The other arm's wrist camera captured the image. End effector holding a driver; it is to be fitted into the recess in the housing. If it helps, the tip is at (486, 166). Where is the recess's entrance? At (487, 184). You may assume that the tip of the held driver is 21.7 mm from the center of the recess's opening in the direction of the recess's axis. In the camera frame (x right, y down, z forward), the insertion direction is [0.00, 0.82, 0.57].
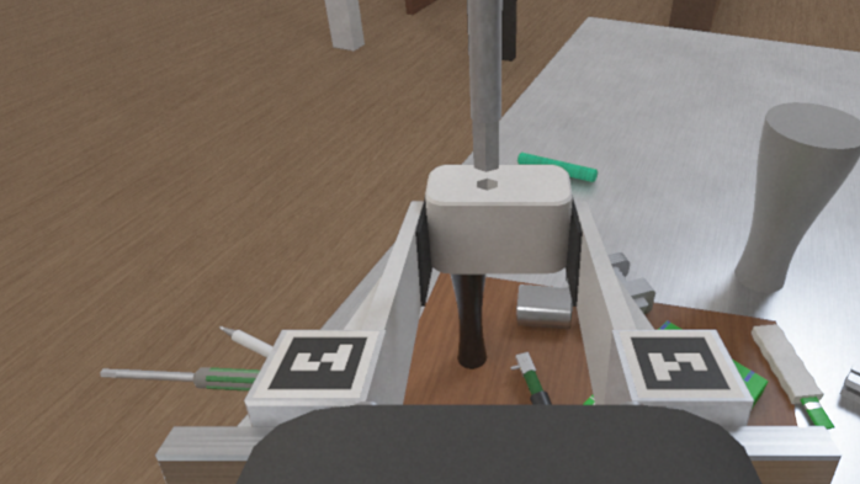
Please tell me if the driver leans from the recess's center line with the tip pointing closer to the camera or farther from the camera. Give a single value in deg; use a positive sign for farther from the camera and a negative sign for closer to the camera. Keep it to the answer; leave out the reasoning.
0
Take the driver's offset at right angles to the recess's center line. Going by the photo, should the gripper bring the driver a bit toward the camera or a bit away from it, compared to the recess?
A bit away from the camera, 29.8 mm.
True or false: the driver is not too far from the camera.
True
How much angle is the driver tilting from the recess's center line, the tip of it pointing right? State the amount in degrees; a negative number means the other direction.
0
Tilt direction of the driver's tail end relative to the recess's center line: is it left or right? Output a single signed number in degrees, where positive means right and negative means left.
0
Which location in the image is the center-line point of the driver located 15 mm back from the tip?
(485, 89)
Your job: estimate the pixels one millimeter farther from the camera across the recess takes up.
2.0
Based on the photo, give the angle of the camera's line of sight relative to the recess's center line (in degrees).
59
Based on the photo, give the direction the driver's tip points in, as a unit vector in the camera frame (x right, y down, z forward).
[0.00, 0.82, 0.57]
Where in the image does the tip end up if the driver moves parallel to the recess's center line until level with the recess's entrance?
(488, 257)
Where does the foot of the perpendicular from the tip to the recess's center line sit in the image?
(485, 102)
